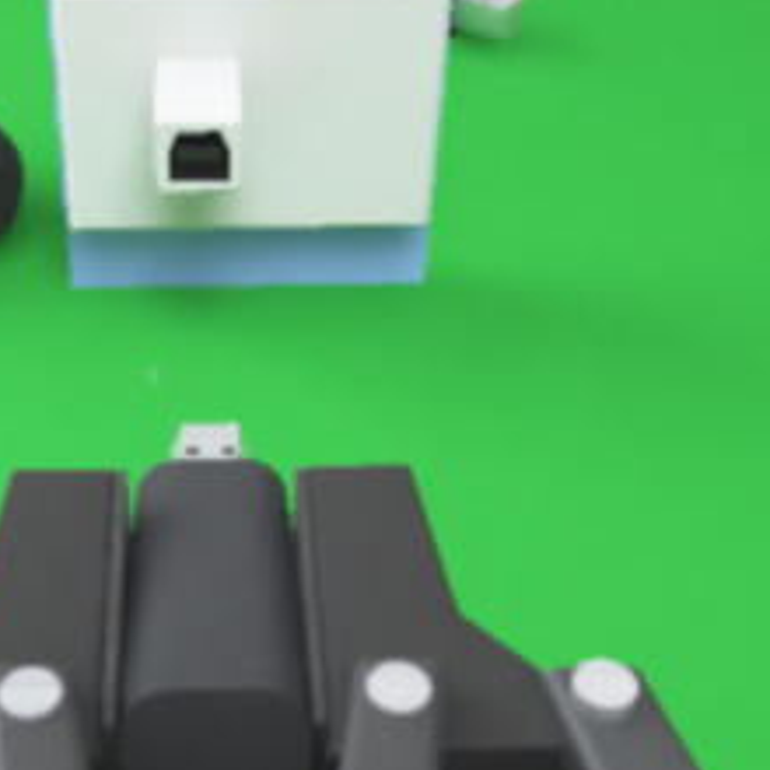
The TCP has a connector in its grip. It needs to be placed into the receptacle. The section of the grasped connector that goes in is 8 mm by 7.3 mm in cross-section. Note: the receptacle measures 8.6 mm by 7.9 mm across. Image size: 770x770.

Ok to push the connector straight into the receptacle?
No. Tilt the connector's rear end 12° away from the camera, pivoting on its tip. Shift the connector 0.9 mm left and 0.6 mm away from the camera. Then guide it straight in.

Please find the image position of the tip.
(210, 454)

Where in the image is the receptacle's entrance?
(199, 156)

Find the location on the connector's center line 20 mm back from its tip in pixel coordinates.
(212, 559)

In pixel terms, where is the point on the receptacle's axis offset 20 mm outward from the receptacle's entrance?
(199, 237)

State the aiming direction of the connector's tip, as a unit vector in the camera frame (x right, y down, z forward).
[-0.01, -0.50, 0.86]

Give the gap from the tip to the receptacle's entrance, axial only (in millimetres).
62.3

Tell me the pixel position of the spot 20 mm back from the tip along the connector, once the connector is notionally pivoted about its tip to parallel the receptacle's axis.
(212, 593)

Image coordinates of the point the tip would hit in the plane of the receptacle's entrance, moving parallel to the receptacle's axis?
(206, 152)
